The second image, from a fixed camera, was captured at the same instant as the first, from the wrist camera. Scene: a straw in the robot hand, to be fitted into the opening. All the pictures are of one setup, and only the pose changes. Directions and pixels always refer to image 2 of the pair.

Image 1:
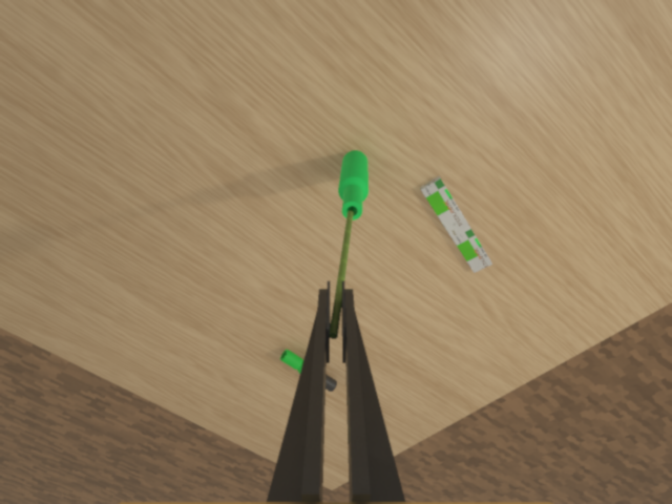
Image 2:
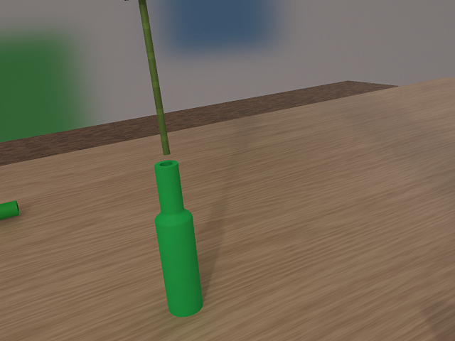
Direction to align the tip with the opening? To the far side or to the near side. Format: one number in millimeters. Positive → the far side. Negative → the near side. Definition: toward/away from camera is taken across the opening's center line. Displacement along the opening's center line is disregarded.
-1

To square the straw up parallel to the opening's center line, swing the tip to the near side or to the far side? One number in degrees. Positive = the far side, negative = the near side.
3

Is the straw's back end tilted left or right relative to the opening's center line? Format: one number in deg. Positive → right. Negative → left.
-1

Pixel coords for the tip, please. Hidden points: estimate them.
(166, 154)

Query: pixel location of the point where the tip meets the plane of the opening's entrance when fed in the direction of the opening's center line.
(168, 163)

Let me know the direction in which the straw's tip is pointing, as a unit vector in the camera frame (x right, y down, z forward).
[0.11, 0.95, 0.29]

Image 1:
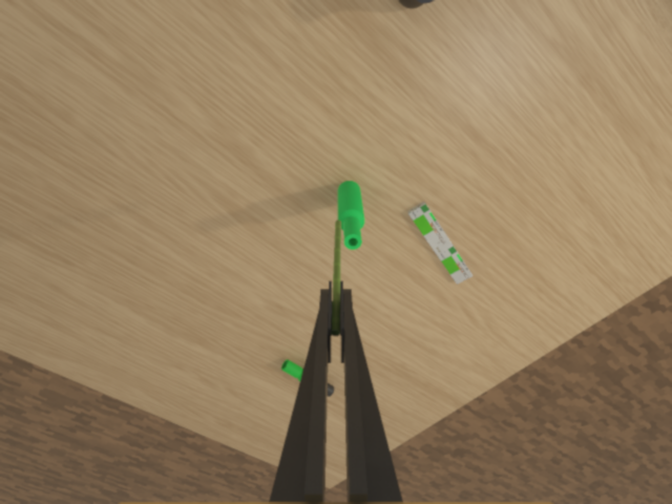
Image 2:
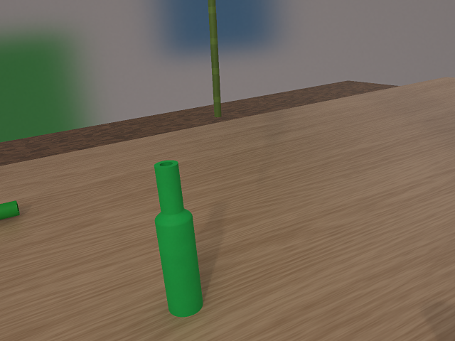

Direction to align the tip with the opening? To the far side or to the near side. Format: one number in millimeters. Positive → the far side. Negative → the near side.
4

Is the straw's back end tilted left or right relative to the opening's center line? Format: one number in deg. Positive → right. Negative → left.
2

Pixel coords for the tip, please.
(217, 116)

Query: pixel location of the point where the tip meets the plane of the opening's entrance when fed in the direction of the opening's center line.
(221, 160)

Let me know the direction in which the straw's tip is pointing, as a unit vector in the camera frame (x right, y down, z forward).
[0.05, 0.94, 0.34]
